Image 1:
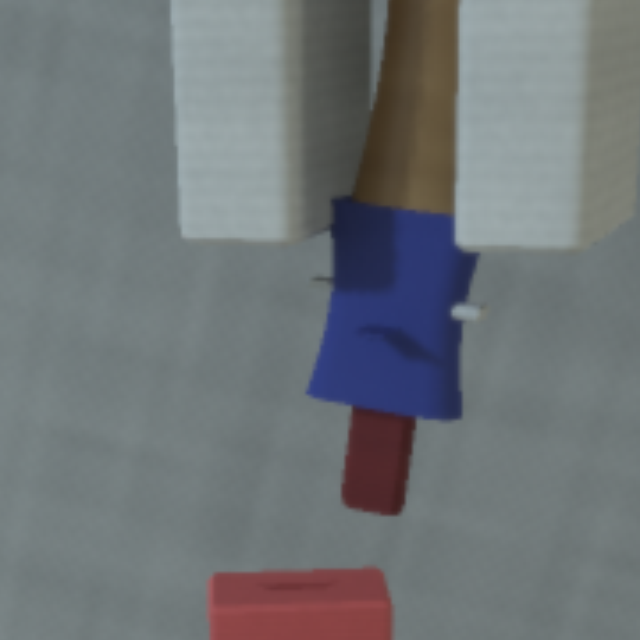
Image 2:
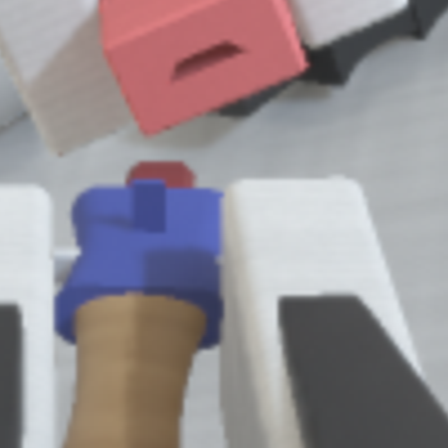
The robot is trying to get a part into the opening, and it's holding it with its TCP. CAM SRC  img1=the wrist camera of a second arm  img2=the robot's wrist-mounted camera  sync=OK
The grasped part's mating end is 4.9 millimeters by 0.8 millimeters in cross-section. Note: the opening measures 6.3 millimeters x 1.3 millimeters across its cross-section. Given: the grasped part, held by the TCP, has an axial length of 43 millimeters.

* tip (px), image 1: (369, 511)
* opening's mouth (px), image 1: (298, 586)
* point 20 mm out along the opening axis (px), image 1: (292, 304)
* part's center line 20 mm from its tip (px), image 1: (406, 230)
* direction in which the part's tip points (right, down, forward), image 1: [-0.10, 0.91, 0.40]
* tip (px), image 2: (162, 164)
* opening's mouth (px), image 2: (204, 59)
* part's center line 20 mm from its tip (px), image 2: (142, 306)
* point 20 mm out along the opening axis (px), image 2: (225, 167)
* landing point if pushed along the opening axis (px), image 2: (159, 143)
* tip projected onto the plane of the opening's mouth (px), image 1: (369, 563)

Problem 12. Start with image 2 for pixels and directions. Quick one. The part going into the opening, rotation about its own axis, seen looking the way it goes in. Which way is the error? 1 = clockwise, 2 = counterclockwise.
1

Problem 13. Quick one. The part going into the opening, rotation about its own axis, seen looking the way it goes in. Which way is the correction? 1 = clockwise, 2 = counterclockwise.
2

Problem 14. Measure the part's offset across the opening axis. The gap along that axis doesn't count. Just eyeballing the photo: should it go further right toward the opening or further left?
It should go further right.

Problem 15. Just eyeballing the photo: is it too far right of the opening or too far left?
It's too far left.

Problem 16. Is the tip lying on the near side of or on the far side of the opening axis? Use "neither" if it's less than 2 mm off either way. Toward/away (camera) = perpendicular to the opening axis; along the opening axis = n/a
far side

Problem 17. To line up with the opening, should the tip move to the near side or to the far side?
near side

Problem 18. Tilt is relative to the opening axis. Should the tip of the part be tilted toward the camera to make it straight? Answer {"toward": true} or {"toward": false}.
{"toward": false}

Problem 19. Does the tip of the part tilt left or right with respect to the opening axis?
right

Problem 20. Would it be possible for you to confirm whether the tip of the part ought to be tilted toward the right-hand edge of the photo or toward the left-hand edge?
It ought to be tilted toward the left-hand edge.

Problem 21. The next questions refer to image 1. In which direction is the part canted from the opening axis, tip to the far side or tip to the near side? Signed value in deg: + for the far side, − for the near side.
-1.4

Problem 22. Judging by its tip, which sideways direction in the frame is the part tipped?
Left
